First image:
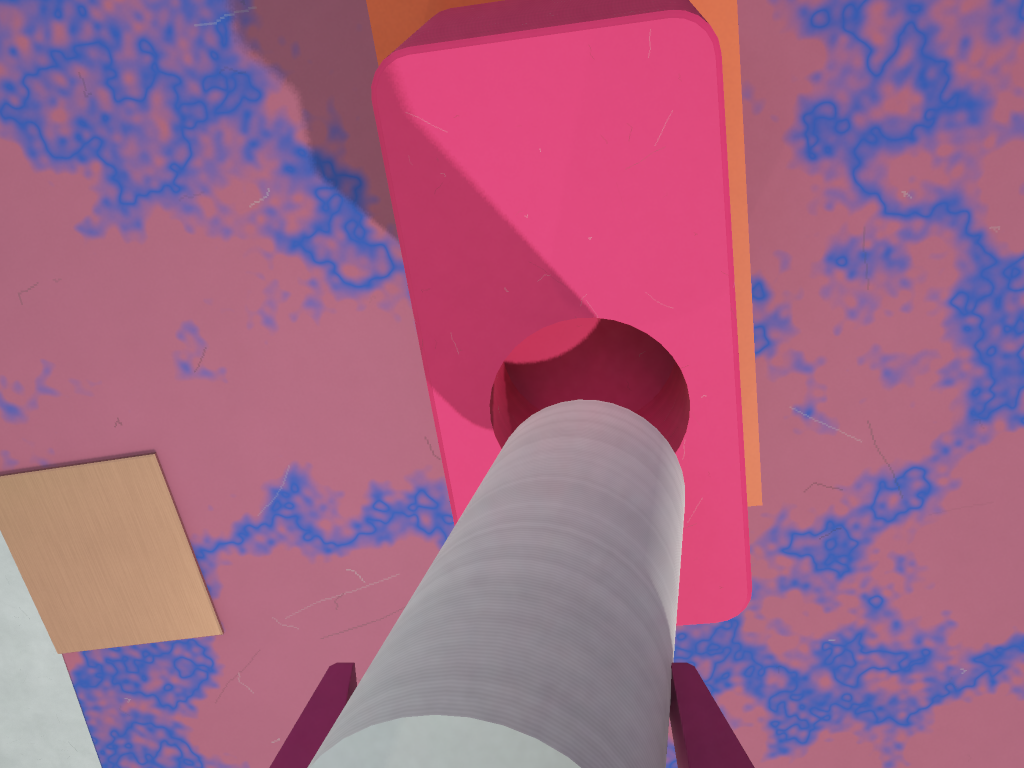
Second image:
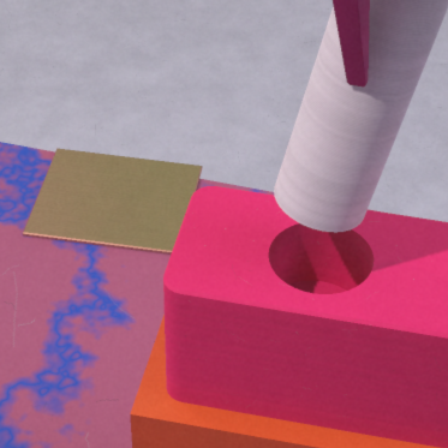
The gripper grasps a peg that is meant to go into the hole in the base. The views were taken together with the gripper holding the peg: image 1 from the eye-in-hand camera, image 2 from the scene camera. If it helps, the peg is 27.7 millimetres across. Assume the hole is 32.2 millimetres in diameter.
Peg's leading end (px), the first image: [588, 492]
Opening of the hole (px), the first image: [589, 410]
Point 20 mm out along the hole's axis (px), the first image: [589, 473]
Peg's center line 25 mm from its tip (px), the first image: [564, 564]
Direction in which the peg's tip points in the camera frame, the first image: [0.18, -0.25, 0.95]
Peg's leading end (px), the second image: [319, 200]
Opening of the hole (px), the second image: [321, 256]
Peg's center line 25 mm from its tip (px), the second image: [345, 131]
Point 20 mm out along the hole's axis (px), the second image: [326, 207]
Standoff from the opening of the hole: 21.6 mm
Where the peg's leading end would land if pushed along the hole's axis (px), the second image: [314, 254]
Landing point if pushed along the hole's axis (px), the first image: [587, 422]

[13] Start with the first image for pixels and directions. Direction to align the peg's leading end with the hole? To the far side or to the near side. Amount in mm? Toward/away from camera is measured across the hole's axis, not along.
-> 2.2 mm to the near side

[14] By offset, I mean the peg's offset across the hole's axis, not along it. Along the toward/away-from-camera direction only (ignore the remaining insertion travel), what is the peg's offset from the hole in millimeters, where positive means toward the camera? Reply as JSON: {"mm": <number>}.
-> {"mm": -2.2}

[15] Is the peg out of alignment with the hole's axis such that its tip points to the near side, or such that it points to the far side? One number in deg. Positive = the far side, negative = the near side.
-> 11

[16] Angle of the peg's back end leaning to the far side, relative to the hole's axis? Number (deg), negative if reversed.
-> -11

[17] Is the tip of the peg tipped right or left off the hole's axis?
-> Right

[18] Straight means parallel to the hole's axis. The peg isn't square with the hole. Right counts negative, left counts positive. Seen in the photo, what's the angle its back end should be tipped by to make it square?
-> -7°

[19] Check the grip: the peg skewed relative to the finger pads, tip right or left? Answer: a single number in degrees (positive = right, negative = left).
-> 10
